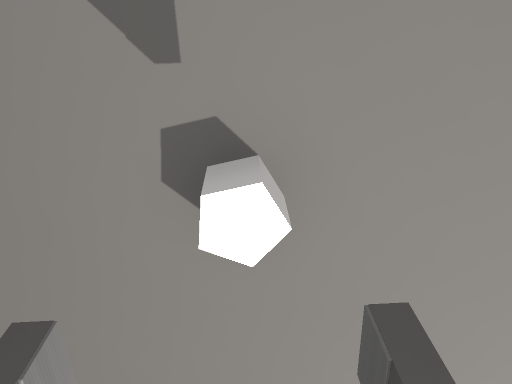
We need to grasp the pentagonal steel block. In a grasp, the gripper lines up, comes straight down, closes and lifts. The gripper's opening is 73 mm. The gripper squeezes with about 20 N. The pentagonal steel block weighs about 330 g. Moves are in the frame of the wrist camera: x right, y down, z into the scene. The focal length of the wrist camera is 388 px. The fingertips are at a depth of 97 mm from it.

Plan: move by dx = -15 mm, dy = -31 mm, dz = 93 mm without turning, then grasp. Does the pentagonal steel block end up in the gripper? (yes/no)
no

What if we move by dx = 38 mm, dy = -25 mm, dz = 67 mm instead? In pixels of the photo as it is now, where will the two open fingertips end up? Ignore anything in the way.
[235, 230] and [407, 222]

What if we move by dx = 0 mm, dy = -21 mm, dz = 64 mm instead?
[143, 240] and [319, 232]
